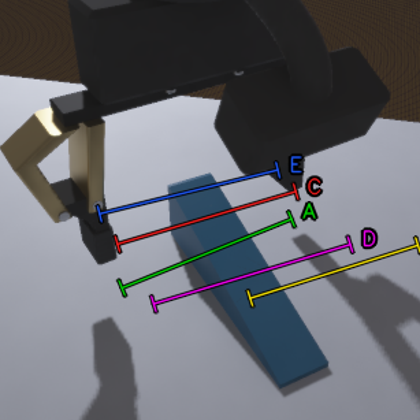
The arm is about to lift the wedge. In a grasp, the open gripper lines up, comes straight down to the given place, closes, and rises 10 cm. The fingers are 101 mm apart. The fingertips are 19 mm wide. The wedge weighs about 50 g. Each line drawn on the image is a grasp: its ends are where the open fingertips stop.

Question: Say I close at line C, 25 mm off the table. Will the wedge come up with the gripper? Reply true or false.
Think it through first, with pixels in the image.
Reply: Open fingertips: [117, 244] and [295, 191]
Way in: clear.
The fingers overlap it by 5 mm from their tips.
Width at the pads: 25 mm
Once gripped, the pads press on it head-on.
Weight: about 50 g
Center of mass: [225, 256], 18 mm horizontally from the middle of where it's gripped
The pads can hold that.
Answer: true
